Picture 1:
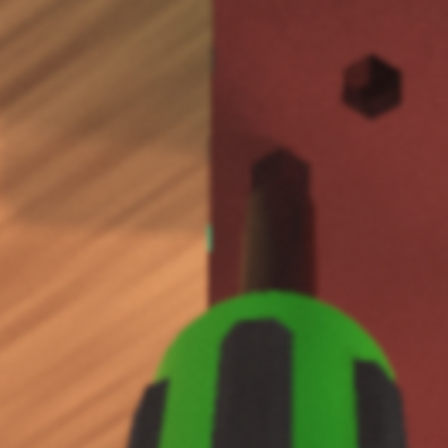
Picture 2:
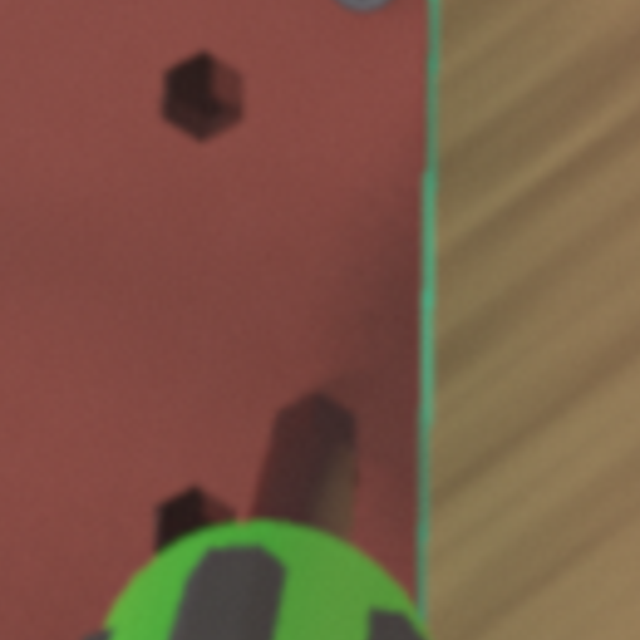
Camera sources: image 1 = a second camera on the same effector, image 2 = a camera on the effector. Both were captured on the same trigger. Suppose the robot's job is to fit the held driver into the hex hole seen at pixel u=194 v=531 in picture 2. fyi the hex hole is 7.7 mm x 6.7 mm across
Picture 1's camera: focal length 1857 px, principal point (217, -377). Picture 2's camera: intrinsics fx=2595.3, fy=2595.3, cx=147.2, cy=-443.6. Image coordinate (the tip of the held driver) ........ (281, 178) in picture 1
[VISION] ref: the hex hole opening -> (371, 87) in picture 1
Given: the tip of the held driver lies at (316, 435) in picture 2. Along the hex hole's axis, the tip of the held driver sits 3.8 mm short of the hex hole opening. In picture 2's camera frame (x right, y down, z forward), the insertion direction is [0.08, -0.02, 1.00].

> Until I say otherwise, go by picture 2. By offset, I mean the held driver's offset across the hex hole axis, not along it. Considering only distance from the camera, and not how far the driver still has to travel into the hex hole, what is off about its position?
It is too close to the camera
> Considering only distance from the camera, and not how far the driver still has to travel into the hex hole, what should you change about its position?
Move it farther from the camera
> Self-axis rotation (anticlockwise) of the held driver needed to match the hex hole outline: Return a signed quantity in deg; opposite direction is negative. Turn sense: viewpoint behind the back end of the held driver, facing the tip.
-1
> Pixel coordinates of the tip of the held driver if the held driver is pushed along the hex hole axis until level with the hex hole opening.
(317, 419)
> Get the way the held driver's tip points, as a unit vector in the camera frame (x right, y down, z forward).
[0.12, 0.04, 0.99]
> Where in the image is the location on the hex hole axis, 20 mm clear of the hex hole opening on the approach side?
(176, 637)
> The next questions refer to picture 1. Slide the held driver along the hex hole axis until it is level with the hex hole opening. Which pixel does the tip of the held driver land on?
(283, 168)
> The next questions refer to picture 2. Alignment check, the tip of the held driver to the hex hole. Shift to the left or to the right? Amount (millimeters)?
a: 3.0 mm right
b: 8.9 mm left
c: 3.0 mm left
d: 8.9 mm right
b
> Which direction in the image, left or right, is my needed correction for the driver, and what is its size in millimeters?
Left, 8.9 mm
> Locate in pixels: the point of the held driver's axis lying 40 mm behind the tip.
(282, 621)
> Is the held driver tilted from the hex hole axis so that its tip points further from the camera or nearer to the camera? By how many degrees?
Further, 3 degrees
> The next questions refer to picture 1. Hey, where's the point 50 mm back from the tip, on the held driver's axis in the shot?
(274, 398)
